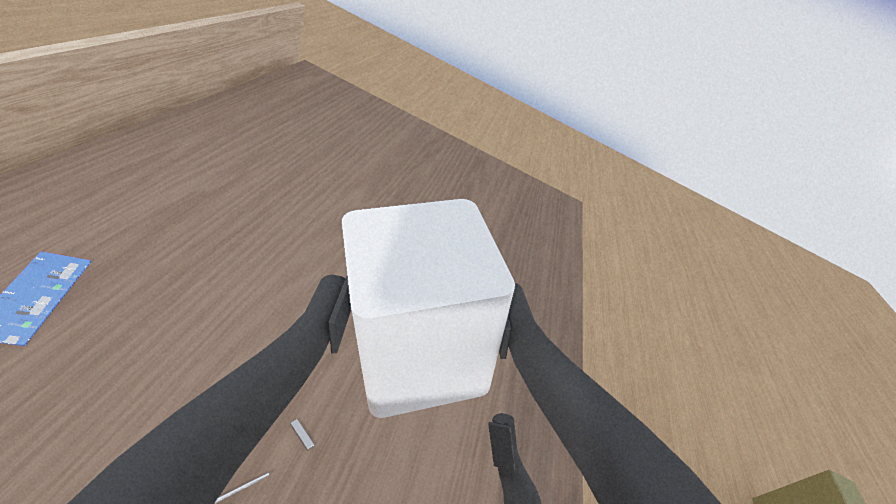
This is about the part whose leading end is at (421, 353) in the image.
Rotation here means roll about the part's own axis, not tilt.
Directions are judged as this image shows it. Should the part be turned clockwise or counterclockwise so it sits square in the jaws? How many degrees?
Clockwise, 13.8 deg
